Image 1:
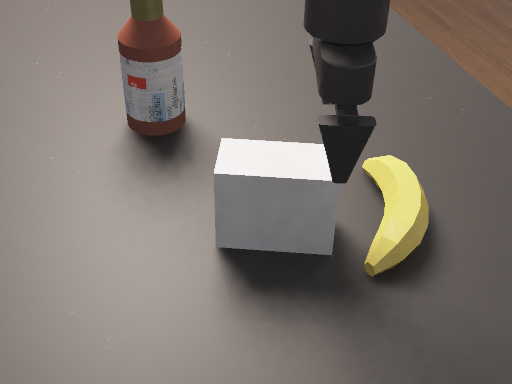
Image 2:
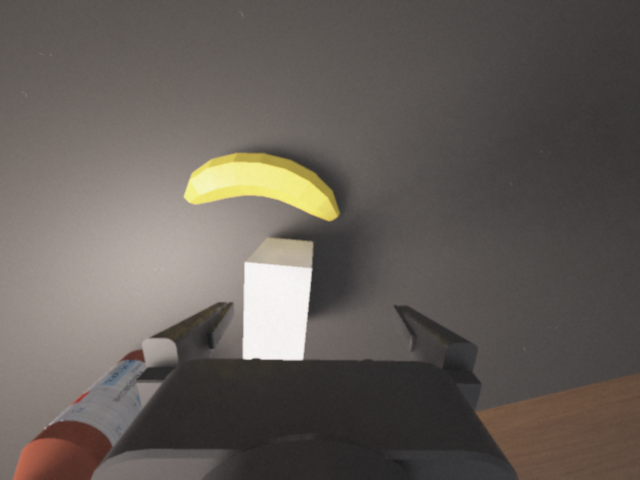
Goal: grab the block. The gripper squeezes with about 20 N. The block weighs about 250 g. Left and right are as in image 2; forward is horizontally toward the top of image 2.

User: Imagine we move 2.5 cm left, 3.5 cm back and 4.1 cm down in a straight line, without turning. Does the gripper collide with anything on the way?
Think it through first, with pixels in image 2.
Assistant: Path of the gripper's tip: [313, 310] to [280, 321]
Height above the table: 10.7 cm to 6.6 cm
Nothing is in the way.
Answer: No
